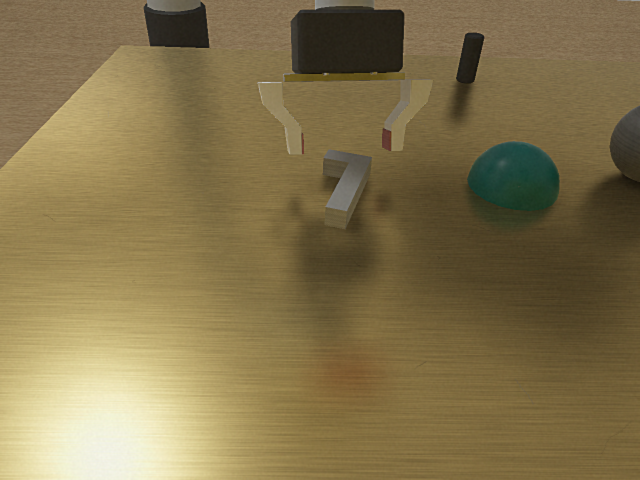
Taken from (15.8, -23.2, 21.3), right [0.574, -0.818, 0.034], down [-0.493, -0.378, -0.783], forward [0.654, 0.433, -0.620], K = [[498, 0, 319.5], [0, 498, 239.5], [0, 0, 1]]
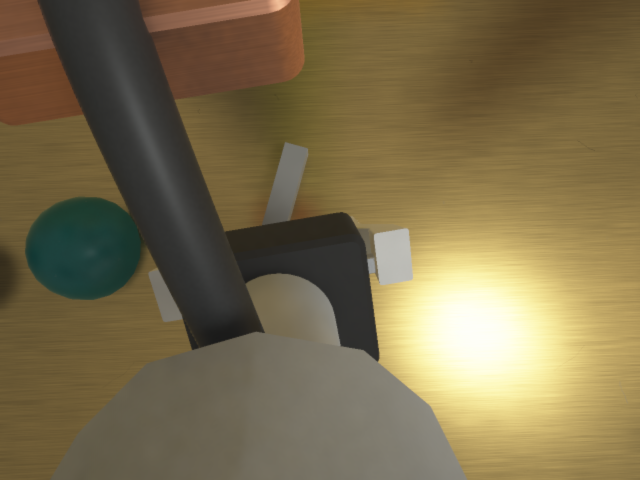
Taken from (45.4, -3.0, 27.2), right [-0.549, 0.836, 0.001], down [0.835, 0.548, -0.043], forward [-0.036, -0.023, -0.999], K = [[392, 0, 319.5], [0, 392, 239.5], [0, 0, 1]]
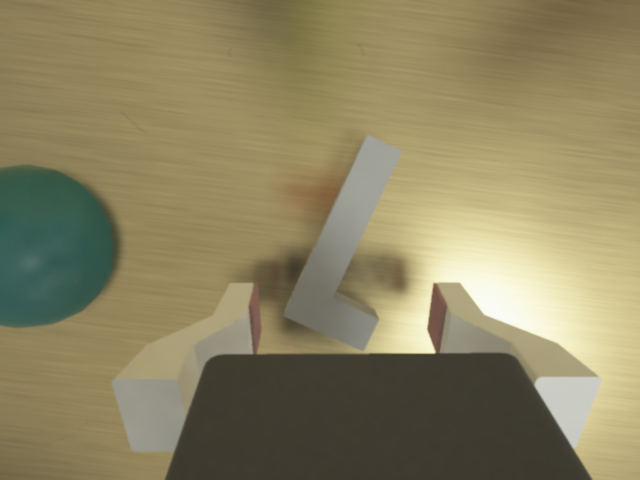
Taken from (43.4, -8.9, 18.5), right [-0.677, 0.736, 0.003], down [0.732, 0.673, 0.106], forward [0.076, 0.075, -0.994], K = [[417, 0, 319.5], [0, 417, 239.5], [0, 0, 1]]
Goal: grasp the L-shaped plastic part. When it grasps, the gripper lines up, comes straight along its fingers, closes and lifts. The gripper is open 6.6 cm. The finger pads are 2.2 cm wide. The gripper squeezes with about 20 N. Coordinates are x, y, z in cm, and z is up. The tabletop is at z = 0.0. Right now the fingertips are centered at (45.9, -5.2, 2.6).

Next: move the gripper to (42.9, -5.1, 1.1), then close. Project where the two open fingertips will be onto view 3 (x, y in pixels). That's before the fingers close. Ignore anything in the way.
(315, 248) and (472, 247)

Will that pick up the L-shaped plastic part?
No.

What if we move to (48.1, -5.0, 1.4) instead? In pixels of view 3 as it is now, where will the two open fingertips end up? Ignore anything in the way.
(232, 340) and (389, 339)

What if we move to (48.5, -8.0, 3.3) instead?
(155, 312) and (332, 311)

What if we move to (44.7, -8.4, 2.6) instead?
(218, 230) and (391, 230)

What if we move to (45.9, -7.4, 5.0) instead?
(200, 282) and (400, 281)

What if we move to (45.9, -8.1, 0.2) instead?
(218, 249) and (368, 249)

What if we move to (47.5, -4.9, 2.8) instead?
(236, 343) and (406, 343)
